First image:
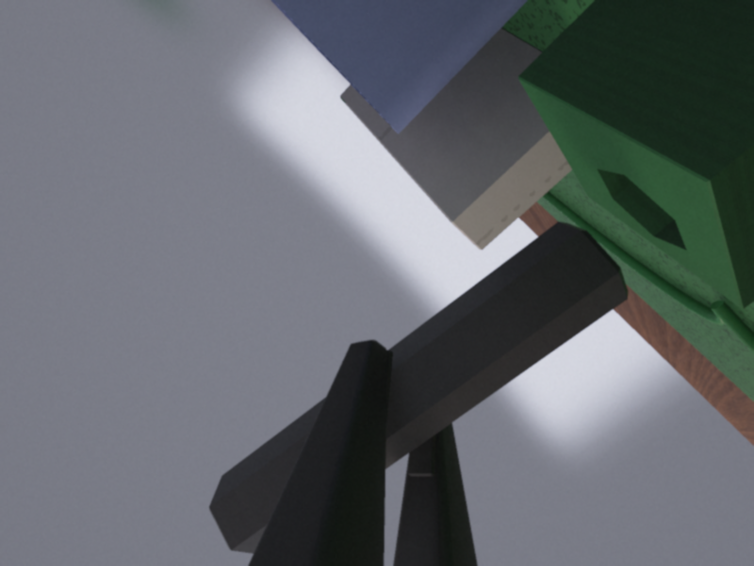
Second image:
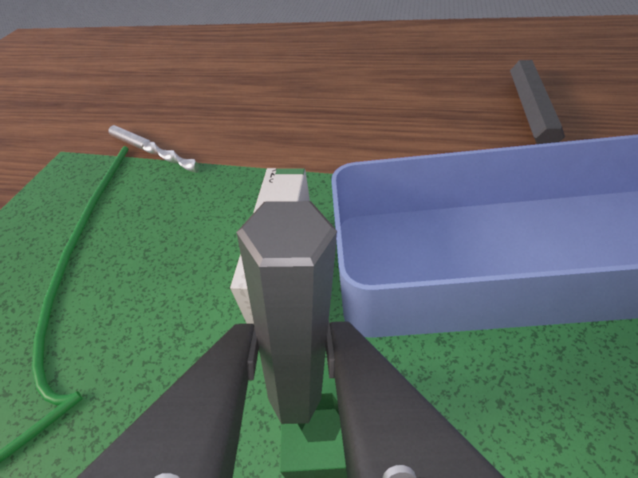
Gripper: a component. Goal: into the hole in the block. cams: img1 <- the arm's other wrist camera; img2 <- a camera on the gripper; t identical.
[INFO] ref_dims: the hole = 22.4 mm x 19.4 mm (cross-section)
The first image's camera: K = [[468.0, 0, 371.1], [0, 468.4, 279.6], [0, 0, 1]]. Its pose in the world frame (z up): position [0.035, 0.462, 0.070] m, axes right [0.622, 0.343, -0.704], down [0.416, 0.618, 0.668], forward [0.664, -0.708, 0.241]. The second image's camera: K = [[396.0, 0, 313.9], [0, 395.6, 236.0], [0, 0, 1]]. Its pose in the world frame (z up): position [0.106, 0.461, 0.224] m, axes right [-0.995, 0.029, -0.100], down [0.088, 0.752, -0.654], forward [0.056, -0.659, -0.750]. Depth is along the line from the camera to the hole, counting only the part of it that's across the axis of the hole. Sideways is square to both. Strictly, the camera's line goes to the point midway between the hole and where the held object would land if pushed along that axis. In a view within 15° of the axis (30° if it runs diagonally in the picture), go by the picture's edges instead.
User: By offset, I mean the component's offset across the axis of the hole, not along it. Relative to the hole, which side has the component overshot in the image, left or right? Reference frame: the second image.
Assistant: Left
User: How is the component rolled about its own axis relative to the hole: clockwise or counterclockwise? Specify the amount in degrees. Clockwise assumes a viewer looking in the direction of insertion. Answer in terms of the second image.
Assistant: 0 deg
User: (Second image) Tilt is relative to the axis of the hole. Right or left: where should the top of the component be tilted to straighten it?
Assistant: left
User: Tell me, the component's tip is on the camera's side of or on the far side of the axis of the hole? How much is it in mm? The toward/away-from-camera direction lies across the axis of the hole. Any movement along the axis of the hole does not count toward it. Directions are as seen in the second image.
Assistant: far side, 6.7 mm
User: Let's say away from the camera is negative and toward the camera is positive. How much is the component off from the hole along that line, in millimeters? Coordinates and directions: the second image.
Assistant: -6.7 mm
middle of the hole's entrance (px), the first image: (640, 208)
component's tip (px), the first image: (596, 255)
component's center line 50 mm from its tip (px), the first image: (414, 388)
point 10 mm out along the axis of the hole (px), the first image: (597, 244)
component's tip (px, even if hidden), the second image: (294, 400)
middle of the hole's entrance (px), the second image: (320, 416)
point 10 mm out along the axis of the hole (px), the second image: (318, 409)
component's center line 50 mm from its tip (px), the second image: (292, 346)
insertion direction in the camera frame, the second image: [0.10, 0.65, 0.75]
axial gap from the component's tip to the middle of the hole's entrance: 10.4 mm
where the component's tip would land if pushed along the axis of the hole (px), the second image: (298, 408)
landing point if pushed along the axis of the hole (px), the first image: (637, 222)
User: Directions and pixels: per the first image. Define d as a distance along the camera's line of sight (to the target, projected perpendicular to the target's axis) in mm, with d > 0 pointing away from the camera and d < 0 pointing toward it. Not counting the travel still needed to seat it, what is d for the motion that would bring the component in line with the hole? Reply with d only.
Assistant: -10.2
